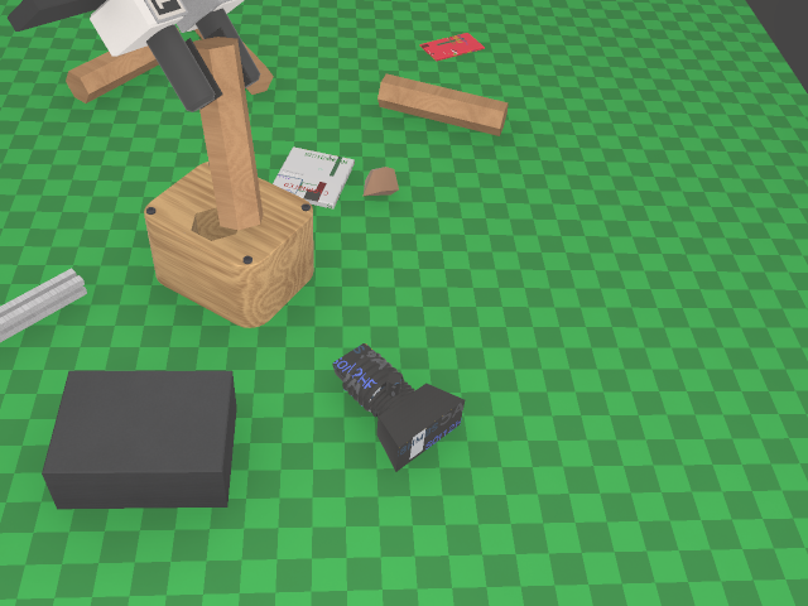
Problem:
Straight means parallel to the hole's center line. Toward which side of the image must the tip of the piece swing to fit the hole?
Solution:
Left

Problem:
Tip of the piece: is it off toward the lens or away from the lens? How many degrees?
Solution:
Toward the lens, 17°

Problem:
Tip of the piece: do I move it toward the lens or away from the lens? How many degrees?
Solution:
Away from the lens, 17°

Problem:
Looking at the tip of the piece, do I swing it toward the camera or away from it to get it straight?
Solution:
Away

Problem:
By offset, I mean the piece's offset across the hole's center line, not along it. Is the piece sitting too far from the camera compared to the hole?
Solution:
No

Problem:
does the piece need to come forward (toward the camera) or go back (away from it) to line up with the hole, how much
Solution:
back, 11 mm

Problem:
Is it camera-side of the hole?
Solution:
Yes.

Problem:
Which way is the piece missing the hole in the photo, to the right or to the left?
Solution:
It's missing it to the right.
